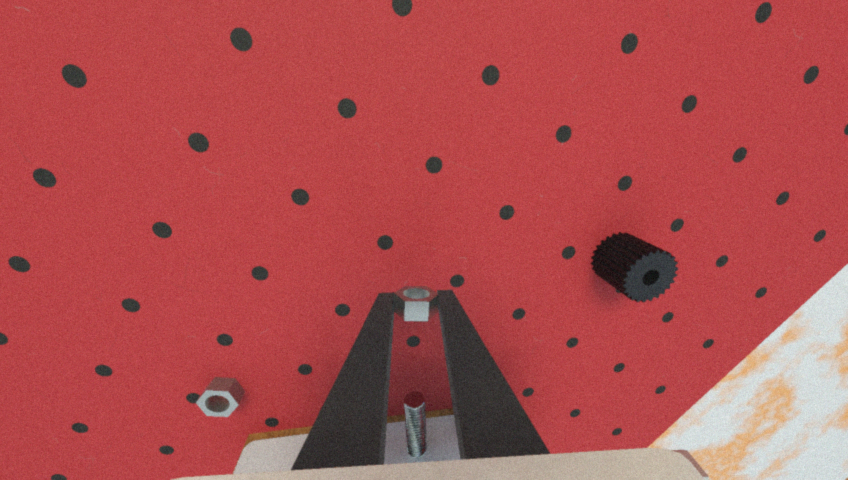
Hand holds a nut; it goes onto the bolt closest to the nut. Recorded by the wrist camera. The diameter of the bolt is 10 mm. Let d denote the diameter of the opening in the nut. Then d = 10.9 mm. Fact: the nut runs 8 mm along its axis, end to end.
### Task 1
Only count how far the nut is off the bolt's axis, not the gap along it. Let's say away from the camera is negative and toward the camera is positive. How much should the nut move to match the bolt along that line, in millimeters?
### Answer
+2.9 mm

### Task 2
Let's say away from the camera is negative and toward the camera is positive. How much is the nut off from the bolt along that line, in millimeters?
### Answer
-2.9 mm

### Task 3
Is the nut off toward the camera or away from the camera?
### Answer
away from the camera

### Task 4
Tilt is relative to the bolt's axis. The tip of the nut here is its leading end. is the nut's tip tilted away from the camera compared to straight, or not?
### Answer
no

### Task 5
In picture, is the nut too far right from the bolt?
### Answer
Yes

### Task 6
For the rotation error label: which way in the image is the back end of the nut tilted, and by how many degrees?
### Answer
Right, 4°
